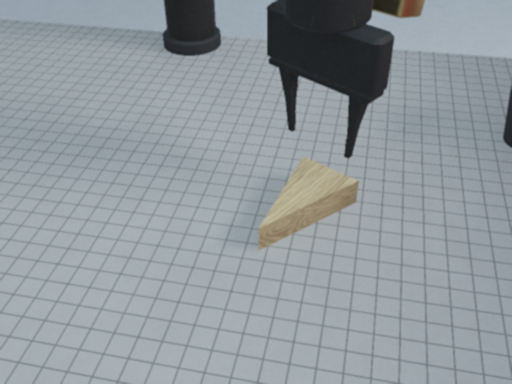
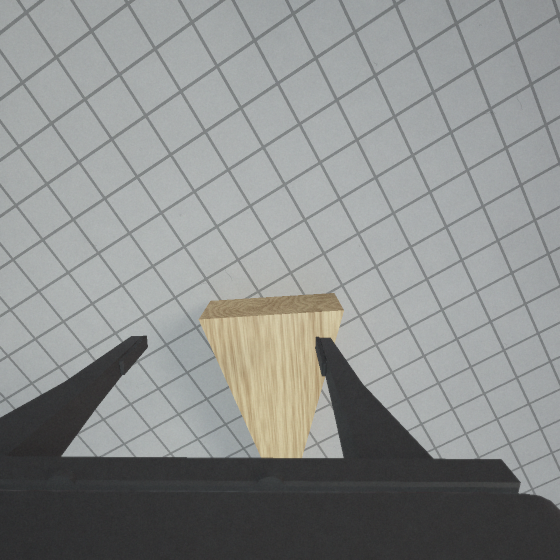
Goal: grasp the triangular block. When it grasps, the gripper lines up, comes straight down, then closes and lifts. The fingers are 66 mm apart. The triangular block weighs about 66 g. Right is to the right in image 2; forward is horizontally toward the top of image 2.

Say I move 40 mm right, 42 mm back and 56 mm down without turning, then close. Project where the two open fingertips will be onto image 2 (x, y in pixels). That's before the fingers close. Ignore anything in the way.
(258, 366) and (370, 367)

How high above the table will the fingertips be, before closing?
-3 mm

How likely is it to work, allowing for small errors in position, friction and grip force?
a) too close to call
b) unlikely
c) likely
b

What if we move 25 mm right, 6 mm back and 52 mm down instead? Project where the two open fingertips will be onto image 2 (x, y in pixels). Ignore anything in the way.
(229, 311) and (350, 312)

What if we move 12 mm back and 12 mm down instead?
(160, 354) and (311, 356)

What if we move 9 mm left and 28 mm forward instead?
(117, 270) and (294, 272)

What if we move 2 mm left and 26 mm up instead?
(109, 376) and (317, 378)

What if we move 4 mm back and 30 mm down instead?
(172, 322) and (308, 323)
